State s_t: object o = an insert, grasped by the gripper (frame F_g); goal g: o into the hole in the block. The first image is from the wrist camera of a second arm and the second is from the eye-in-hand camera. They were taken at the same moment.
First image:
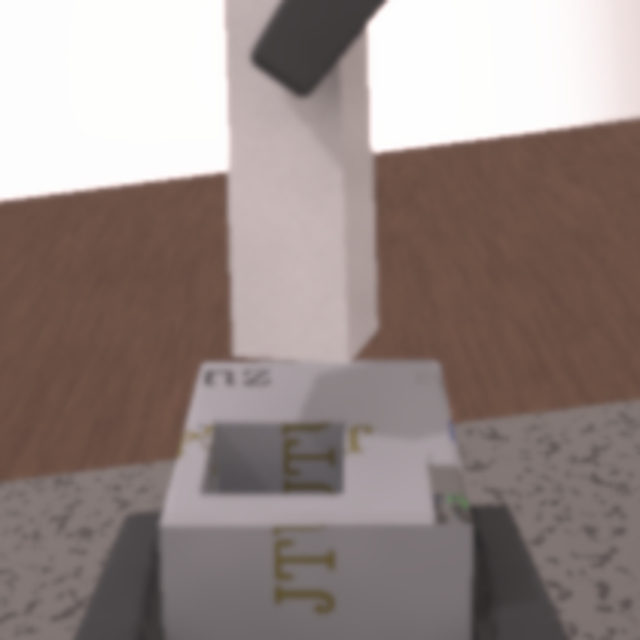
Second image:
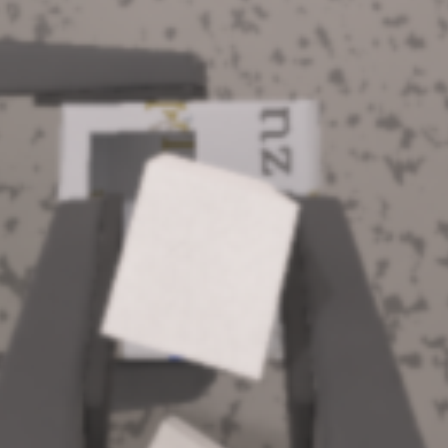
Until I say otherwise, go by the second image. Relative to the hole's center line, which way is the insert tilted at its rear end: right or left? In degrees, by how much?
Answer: Right, 8°
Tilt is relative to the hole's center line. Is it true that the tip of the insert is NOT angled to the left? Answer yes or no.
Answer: no
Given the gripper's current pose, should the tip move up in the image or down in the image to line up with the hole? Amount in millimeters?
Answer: Up, 4 mm
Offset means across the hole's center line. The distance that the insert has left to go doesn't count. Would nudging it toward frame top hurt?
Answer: No
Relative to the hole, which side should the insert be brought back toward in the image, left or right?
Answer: Left
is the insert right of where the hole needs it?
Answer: yes
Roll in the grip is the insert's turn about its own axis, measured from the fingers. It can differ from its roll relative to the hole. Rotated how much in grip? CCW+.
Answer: -15°
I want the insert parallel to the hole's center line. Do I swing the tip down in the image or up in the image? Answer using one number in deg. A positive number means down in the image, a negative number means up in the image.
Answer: -1
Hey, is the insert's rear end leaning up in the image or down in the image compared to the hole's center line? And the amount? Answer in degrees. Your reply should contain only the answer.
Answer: Up, 1°
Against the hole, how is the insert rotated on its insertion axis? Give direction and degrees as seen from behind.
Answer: Clockwise 16°
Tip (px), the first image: [308, 342]
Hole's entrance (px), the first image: [276, 454]
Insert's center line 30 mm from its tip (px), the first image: [301, 122]
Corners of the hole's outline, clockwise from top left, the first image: [215, 420], [343, 419], [345, 493], [200, 494]
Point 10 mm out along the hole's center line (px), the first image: [275, 382]
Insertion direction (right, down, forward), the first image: [0.01, 0.98, 0.18]
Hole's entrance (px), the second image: [142, 190]
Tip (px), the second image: [201, 223]
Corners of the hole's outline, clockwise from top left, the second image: [89, 132], [196, 130], [197, 251], [86, 252]
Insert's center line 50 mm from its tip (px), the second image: [201, 253]
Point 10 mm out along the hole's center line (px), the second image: [129, 195]
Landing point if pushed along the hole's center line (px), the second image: [210, 217]
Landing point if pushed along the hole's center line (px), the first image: [308, 412]
